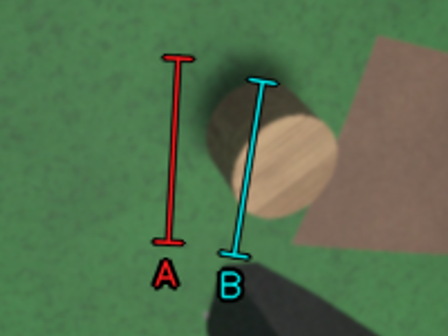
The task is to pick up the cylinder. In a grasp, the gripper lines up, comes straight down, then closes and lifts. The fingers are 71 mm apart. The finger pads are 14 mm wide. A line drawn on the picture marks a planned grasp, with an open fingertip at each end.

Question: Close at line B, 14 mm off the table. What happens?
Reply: It's held firmly, and lifts cleanly.
